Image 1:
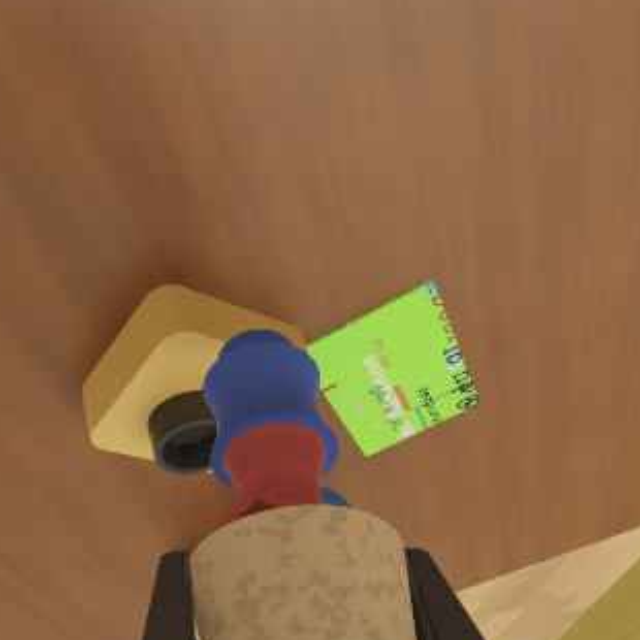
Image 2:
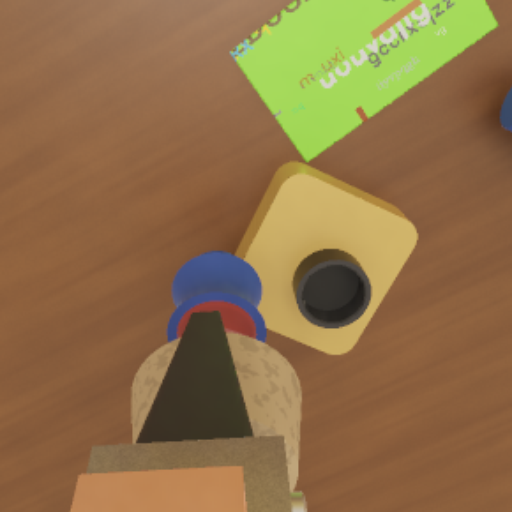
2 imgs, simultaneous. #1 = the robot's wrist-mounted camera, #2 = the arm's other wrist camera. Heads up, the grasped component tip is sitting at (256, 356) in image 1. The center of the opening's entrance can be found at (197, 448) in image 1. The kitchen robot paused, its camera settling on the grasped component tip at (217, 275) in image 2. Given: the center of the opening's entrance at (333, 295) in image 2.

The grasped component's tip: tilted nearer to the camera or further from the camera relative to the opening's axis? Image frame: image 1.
further
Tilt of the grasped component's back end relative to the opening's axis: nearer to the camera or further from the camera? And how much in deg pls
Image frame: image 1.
nearer, 5°
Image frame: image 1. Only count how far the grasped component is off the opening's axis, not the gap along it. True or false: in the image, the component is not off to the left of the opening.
True
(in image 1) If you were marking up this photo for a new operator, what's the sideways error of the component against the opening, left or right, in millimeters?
Right, 18.6 mm
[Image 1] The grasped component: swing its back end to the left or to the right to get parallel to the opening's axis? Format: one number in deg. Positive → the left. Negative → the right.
-8
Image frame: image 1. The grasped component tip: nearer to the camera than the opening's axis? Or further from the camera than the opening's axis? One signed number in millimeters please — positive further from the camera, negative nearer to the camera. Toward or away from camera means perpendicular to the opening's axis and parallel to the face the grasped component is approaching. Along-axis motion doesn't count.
-27.1
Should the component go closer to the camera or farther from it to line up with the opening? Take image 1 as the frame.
Farther
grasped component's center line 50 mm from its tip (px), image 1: (295, 575)
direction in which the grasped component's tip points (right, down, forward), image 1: [-0.04, -0.71, 0.70]
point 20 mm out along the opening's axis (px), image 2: (348, 327)
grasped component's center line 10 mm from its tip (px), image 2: (216, 296)
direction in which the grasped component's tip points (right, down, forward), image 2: [0.01, -0.53, 0.85]
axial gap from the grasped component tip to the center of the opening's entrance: 2.2 mm
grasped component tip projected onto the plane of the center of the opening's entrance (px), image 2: (216, 272)
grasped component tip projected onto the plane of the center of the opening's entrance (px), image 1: (253, 349)
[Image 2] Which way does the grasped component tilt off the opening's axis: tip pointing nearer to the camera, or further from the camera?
nearer
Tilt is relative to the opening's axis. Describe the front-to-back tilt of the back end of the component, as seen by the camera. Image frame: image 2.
Leaning away from the camera
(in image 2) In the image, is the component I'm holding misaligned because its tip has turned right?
Yes
